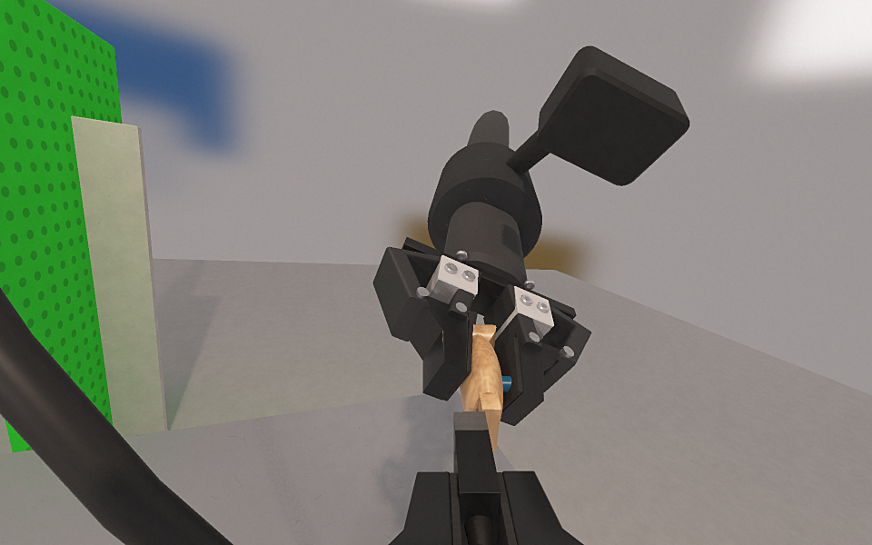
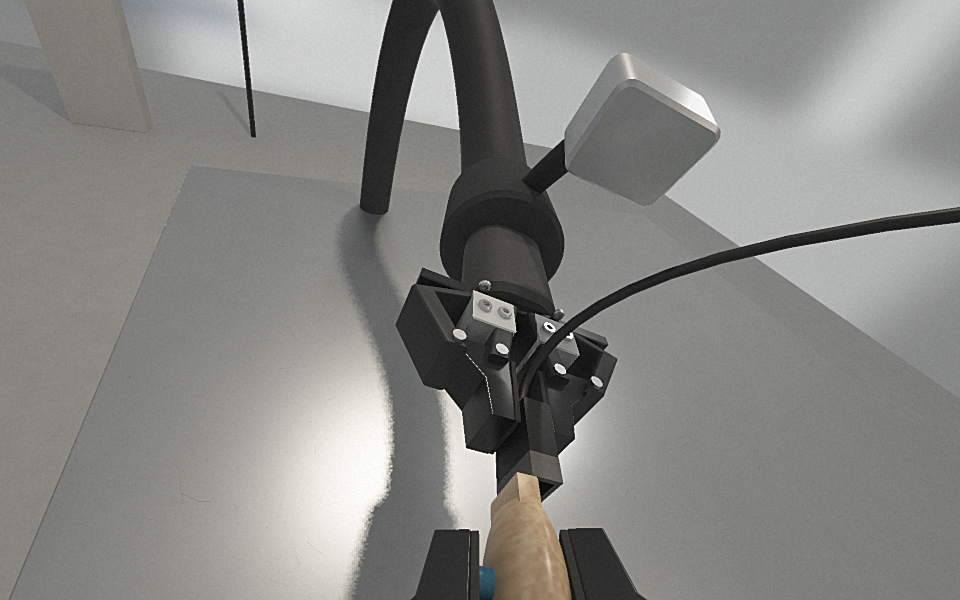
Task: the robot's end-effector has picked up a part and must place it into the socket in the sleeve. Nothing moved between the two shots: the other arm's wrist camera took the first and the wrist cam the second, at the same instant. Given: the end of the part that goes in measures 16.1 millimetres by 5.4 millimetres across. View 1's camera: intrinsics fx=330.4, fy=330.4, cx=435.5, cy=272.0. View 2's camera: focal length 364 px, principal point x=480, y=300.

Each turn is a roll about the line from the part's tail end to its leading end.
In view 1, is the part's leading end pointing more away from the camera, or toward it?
Toward
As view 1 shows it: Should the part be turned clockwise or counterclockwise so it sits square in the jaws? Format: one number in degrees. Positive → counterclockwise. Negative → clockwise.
-22
